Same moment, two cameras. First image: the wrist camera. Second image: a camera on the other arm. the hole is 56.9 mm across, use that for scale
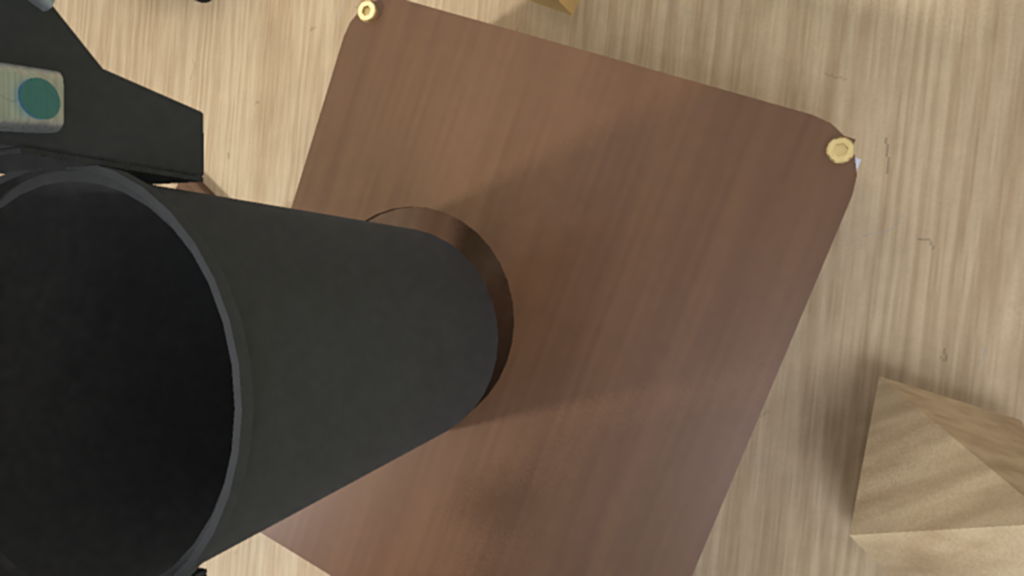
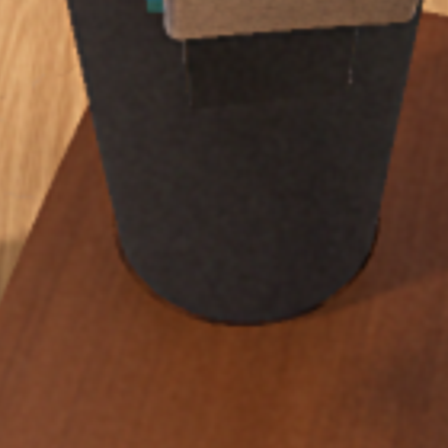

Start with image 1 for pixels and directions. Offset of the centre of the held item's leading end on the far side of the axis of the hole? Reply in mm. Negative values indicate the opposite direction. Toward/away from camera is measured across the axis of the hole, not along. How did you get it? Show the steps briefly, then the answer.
Image 1: leading end at (398, 335), hole at (409, 318)
Image 2: leading end at (247, 210), hole at (246, 211)
Let g be the gap along the axis, d the offset away from image 1's camera, and s the offset downward in image 1
s ≈ 3.8 mm
In image 1 it looks 3.2 mm out along the axis: 0.48 g + 0.88 d - 0.02 s = 3.2
In image 2 it looks 0.2 mm out along the axis: 0.61 g - 0.2 d - 0.77 s = 0.2
Solving: g = 5.4 mm, d = 0.8 mm
Answer: +0.8
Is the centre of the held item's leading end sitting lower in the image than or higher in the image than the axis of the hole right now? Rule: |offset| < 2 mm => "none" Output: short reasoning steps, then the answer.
Leading end at (398, 335), hole at (409, 318)
Gap along the axis ≈ 5.4 mm
Pushed straight in, it lands at (408, 333)
Its miss has a component of 15.0 px down in the image
Scale that way ≈ 3.91 px/mm
Offset = 15.0 / 3.91 = 3.8 mm
Answer: Lower
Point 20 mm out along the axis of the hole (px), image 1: (367, 323)
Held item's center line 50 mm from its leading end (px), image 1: (263, 357)
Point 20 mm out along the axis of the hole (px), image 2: (245, 149)
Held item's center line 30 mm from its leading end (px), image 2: (245, 110)
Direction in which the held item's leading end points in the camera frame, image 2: [-0.09, 0.44, 0.89]
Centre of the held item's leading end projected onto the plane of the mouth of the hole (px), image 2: (247, 226)
